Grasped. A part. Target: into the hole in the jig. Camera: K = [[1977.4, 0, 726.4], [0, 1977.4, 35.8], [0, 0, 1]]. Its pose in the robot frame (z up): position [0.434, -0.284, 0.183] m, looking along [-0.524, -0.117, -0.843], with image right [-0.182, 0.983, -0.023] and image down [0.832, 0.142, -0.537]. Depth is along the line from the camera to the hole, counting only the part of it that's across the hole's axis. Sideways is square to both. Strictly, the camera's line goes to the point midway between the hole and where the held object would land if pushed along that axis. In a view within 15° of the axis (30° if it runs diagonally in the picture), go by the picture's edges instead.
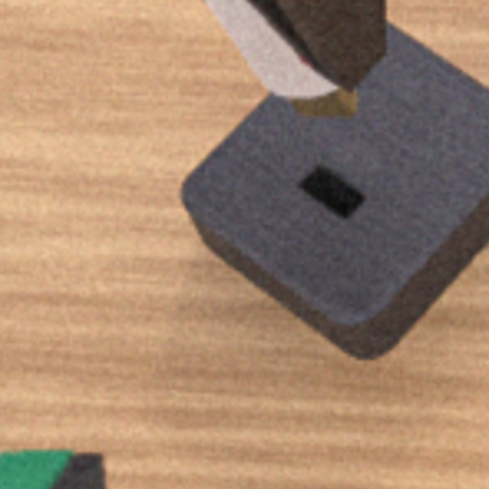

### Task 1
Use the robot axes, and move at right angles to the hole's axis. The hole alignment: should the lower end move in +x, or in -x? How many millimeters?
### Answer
4 mm +x

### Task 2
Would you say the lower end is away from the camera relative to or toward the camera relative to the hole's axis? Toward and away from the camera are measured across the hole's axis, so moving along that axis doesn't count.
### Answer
away

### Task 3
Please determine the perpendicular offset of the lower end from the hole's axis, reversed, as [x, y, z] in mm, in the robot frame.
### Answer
[3.8, -0.1, 0.0]

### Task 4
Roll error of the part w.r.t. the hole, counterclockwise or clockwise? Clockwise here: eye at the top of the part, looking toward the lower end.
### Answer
counterclockwise

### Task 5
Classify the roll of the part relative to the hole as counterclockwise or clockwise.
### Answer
counterclockwise

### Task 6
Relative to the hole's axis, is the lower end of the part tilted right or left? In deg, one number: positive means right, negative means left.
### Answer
+7

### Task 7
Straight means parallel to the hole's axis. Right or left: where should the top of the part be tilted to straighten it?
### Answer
right

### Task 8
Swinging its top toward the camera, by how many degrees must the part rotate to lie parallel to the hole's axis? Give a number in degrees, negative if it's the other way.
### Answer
+4

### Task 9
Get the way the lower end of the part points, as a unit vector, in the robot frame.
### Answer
[-0.02, 0.14, -0.99]
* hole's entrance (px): (332, 190)
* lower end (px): (329, 106)
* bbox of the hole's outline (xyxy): [296, 162, 367, 220]
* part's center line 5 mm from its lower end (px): (308, 73)
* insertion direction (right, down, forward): [0.02, 0.54, 0.84]
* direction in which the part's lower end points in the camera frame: [0.16, 0.54, 0.83]
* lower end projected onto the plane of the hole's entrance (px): (346, 151)
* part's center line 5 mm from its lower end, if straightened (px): (316, 73)
